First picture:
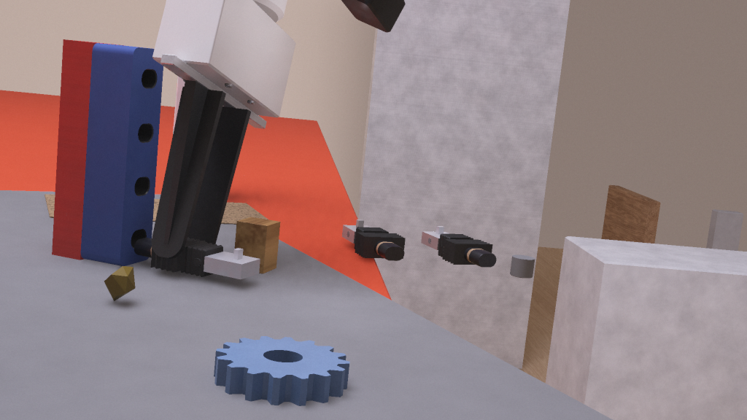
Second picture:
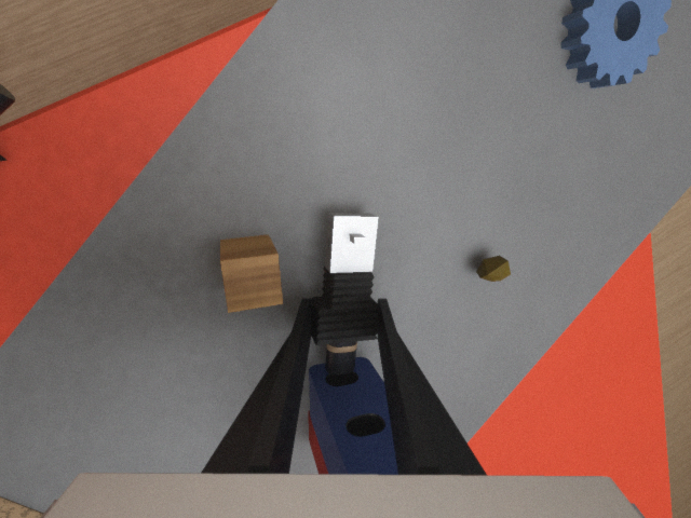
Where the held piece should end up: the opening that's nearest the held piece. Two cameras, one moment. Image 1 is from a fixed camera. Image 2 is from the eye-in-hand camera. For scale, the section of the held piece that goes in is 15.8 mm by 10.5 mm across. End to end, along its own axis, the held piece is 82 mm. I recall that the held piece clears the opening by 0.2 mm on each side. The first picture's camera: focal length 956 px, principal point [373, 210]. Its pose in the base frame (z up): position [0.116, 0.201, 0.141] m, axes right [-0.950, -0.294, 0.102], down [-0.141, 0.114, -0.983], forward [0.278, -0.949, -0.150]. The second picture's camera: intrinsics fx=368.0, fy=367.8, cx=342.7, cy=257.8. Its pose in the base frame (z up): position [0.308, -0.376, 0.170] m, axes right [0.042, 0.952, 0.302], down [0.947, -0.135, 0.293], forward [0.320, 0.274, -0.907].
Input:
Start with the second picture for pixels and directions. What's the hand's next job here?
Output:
Tilt the held piece's tail end 4° to the left, pivoting on its tip. Shift the held piece 1.1 mm to the right and 4.2 mm nearer to the camera. Then push it straight in.

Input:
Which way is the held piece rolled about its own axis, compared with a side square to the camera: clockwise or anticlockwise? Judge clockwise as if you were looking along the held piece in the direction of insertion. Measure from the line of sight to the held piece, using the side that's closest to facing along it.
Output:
Anticlockwise

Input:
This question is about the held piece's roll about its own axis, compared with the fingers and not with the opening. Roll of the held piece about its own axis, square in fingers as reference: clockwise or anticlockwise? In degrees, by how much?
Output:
Anticlockwise, 19°

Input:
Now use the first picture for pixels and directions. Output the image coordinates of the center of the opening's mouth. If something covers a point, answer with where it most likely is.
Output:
[138, 238]

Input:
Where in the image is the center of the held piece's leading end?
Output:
[141, 246]

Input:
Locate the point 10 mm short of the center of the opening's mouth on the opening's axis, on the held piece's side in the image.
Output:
[152, 241]

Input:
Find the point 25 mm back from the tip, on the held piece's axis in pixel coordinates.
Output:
[173, 252]

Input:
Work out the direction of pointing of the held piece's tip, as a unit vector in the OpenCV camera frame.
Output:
[-0.91, -0.16, 0.40]

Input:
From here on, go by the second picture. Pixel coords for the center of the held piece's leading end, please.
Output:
[339, 369]

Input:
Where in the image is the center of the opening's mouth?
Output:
[342, 378]

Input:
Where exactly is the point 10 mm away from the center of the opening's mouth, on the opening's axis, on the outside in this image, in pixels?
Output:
[342, 361]

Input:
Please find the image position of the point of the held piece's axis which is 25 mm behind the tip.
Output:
[343, 325]

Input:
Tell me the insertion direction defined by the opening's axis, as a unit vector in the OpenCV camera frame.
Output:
[0.00, 0.95, 0.31]

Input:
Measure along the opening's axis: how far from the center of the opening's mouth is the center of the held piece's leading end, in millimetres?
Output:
2.5 mm

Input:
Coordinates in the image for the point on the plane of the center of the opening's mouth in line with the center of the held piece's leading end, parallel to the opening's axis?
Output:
[339, 373]

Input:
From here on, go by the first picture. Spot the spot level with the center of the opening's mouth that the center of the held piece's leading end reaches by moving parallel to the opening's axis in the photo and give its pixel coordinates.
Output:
[138, 245]
